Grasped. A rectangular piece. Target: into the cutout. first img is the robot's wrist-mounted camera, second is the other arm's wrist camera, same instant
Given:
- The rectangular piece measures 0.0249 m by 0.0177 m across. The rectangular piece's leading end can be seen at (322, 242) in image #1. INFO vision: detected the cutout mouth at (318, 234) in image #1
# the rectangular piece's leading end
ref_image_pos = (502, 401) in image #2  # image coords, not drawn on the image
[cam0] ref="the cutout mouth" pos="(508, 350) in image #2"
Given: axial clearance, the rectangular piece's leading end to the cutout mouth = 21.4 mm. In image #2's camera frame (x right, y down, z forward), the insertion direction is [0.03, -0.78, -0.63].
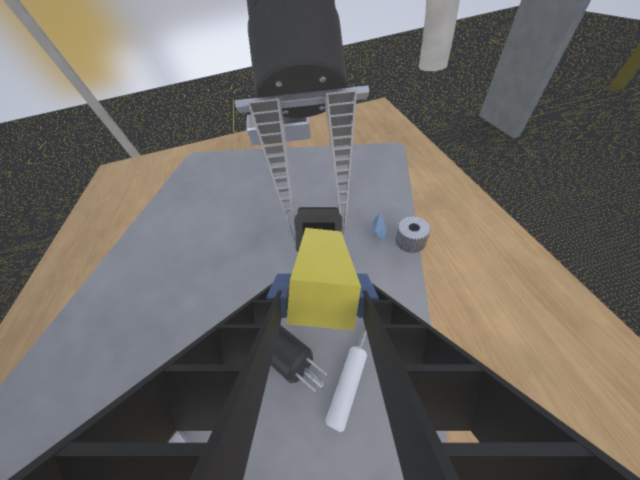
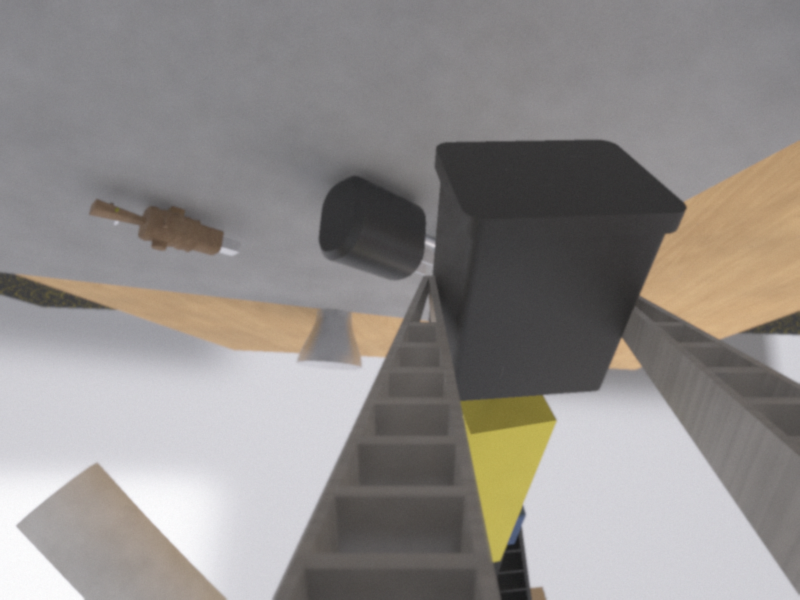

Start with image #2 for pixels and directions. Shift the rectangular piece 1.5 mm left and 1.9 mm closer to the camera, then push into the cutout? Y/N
No. Turn the rectangular piece 6.0° counterclockwise, as seen from its tail end. Then make that move, and guide it straight in.

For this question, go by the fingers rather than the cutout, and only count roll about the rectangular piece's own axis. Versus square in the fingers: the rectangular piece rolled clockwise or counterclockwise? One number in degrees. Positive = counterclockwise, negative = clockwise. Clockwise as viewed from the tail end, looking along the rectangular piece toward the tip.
-6.0
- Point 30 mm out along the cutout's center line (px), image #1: (319, 243)
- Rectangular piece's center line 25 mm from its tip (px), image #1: (322, 252)
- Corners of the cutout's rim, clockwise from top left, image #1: (302, 222), (334, 222), (334, 245), (302, 245)
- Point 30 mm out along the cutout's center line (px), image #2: (491, 423)
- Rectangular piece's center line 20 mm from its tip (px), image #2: (490, 442)
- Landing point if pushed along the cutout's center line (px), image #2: (515, 346)
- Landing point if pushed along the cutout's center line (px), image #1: (321, 235)

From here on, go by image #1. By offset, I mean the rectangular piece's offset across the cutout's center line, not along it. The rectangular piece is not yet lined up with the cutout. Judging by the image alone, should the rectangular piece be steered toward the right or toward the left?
Toward the left

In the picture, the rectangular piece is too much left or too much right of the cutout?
Too much right
